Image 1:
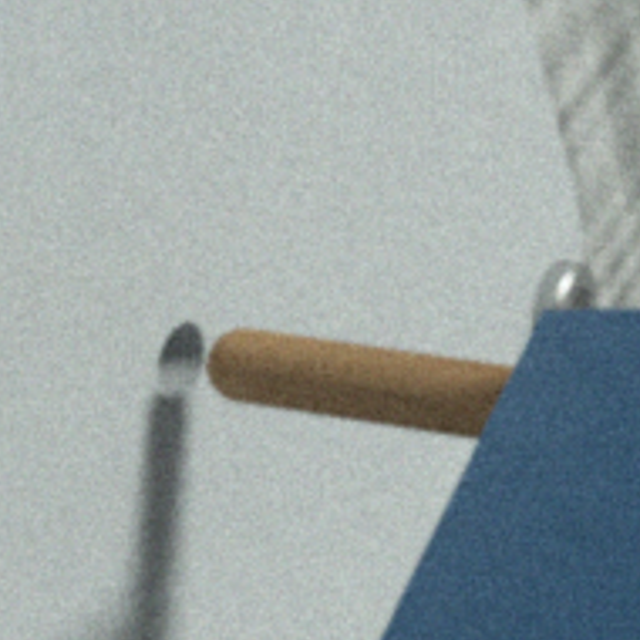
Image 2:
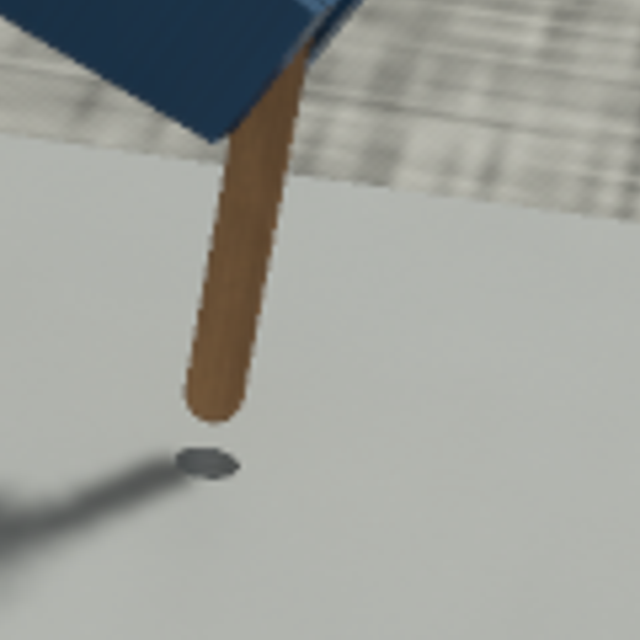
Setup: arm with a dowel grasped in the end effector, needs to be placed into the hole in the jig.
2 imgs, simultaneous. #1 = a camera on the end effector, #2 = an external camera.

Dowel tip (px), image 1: (213, 360)
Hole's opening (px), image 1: (180, 361)
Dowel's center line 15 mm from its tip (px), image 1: (445, 395)
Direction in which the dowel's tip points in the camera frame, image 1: [-0.89, -0.08, 0.45]
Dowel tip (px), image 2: (209, 419)
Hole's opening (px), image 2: (206, 462)
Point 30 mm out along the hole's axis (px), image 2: (259, 63)
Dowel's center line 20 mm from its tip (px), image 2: (259, 149)
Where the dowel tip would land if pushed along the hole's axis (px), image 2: (204, 454)
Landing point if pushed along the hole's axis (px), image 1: (173, 350)
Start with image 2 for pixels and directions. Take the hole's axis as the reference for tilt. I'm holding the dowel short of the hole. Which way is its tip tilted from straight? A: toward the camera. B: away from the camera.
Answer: A
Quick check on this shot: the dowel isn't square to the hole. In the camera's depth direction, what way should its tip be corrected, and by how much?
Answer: Away from the camera, 5°
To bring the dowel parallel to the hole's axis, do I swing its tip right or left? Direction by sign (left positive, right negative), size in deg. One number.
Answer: -3
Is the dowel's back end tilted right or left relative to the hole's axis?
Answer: Right
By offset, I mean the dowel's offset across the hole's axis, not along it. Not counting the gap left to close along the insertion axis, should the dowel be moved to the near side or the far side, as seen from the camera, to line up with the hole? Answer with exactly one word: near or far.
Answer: near
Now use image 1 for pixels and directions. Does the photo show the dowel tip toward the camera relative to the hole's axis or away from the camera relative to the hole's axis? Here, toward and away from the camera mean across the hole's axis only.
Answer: Toward
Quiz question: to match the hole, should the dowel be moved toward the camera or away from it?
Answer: Away from it
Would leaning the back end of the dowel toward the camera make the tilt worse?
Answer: Yes
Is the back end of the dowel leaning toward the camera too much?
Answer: Yes
